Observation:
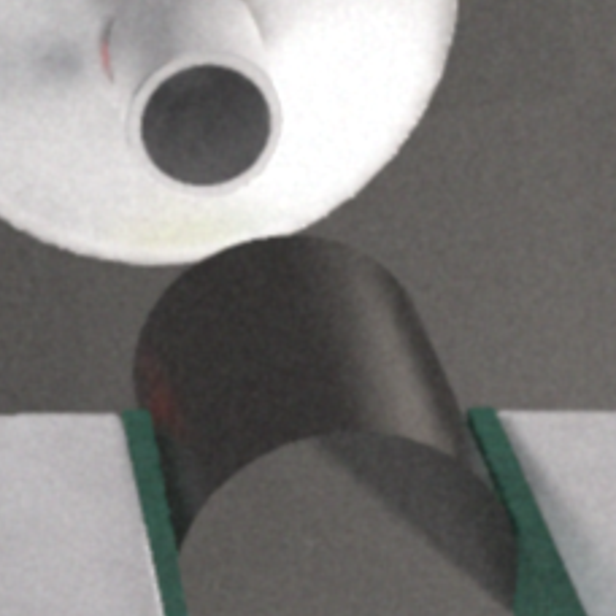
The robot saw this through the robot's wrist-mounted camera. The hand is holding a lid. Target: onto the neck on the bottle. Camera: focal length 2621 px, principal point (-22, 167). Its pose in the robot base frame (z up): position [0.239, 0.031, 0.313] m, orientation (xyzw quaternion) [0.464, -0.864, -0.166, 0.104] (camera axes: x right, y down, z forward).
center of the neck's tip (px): (205, 125)
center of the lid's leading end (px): (279, 366)
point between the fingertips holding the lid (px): (305, 444)
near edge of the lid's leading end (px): (242, 238)
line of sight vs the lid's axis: 28°
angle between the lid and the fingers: 0°

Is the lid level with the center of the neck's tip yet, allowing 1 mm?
no
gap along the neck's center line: 33.4 mm
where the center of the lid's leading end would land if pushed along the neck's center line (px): (210, 128)
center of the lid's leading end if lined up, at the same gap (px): (274, 363)

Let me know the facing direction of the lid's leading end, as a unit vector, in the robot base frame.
[0.00, 0.01, -1.00]

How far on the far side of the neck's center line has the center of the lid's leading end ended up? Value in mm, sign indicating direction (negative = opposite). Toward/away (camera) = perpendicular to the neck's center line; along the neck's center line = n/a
0.3

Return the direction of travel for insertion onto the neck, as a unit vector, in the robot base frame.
[0.00, 0.00, -1.00]
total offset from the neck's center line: 0.3 mm
